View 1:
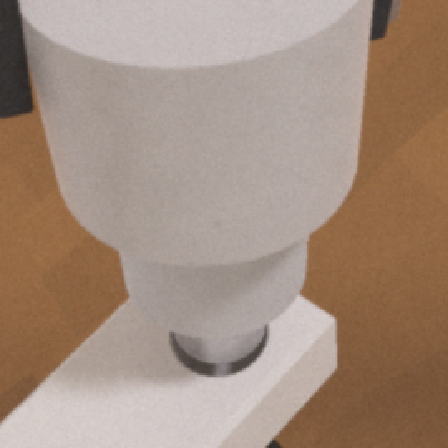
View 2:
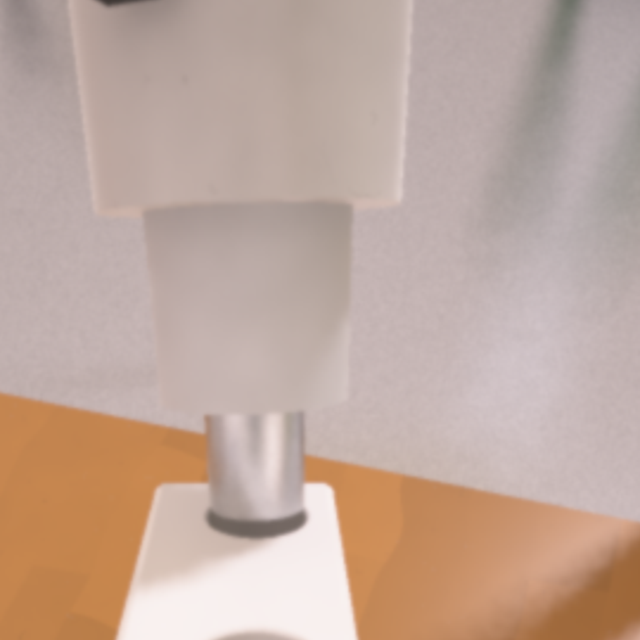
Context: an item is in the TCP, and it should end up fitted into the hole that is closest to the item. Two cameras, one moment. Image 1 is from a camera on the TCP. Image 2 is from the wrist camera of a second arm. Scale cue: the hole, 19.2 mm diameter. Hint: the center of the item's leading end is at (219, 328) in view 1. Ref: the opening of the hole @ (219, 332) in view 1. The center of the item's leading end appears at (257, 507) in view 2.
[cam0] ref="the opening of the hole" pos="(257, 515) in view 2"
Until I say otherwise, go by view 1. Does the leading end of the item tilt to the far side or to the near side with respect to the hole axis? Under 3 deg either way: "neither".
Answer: Near side
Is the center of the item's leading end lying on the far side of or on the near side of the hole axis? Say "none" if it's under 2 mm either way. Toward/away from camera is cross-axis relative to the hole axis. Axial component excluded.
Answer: none
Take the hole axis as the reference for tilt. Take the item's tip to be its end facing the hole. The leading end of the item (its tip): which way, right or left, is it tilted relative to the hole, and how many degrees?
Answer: Left, 5.7°
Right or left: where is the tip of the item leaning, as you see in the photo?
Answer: left
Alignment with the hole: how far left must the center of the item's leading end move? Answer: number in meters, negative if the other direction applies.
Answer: 0.000
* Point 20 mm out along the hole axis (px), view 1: (205, 277)
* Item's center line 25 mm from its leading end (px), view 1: (213, 242)
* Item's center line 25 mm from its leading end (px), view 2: (252, 358)
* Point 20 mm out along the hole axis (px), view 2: (256, 403)
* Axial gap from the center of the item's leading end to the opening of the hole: 0.001 m
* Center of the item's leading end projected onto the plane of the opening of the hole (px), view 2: (257, 515)
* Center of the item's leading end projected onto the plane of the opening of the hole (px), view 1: (220, 331)
